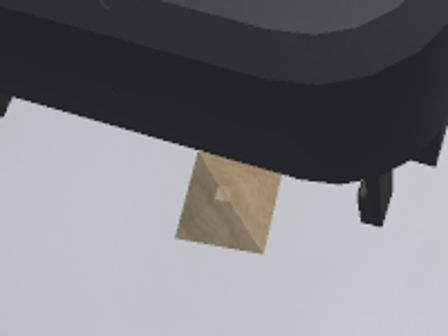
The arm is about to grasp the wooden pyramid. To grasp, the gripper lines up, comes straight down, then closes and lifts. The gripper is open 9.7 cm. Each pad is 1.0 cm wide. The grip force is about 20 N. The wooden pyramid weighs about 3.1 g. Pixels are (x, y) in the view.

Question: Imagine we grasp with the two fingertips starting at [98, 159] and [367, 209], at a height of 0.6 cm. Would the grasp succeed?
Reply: No
